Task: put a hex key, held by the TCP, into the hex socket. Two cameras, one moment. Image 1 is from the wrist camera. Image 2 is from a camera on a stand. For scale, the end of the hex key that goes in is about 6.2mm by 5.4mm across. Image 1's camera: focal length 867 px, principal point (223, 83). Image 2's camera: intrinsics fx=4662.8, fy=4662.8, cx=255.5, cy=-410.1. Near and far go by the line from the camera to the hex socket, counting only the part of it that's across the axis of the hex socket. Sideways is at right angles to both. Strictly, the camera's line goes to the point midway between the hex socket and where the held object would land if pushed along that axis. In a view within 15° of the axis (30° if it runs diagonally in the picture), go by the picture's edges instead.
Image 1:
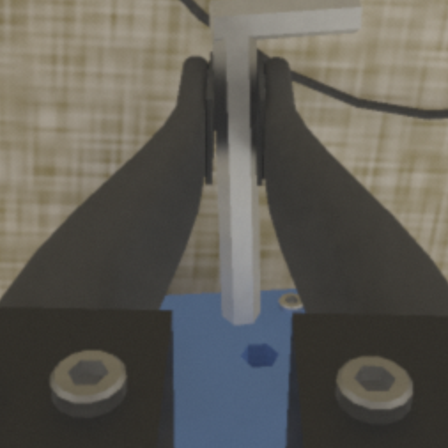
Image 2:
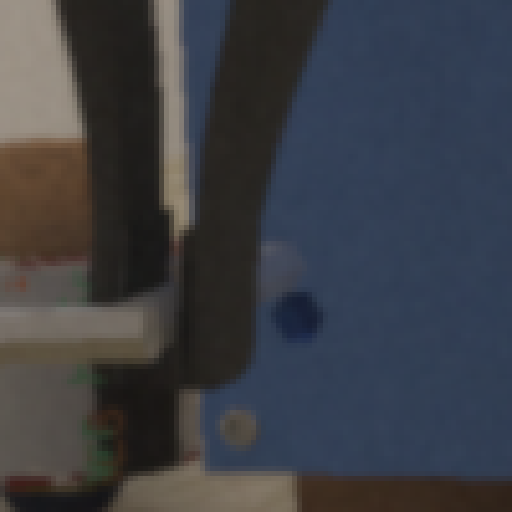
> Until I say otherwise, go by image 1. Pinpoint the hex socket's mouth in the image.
(259, 355)

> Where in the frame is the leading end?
(241, 315)

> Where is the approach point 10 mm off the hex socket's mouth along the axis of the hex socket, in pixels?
(261, 308)

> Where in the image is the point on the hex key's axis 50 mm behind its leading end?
(233, 16)

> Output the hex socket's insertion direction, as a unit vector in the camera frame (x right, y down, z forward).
[-0.01, 0.93, 0.38]

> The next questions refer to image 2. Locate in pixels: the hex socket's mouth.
(297, 316)

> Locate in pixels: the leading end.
(282, 265)

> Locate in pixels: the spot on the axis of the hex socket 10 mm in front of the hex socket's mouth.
(266, 329)

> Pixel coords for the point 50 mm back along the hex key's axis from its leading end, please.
(122, 334)

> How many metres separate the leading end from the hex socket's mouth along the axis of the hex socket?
0.0151 m

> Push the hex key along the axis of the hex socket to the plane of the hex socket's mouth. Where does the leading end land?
(329, 247)

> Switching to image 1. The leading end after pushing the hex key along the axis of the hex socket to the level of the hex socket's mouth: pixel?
(239, 390)

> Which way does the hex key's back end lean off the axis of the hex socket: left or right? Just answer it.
left

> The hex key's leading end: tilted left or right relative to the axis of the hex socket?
right

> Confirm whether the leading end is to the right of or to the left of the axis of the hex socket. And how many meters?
left, 0.0033 m

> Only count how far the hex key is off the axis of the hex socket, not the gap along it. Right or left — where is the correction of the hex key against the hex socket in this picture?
Right

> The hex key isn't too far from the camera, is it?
No, it isn't.

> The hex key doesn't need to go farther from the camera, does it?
Yes, it does.
